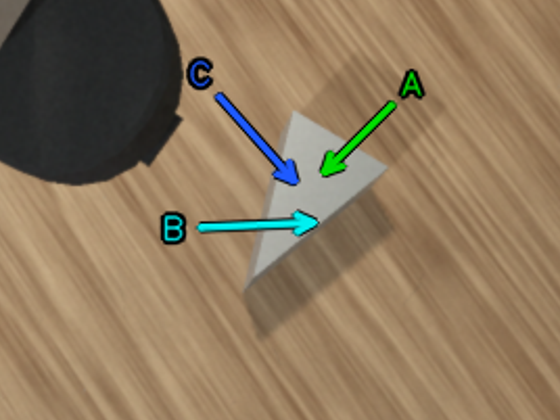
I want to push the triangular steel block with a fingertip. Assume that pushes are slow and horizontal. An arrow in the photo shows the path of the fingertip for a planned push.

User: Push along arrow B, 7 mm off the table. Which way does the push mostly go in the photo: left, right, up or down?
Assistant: right

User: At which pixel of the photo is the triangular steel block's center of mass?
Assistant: (305, 194)

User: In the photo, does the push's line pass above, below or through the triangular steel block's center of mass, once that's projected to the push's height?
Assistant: Below it

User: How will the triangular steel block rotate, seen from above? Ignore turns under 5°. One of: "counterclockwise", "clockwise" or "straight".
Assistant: counterclockwise
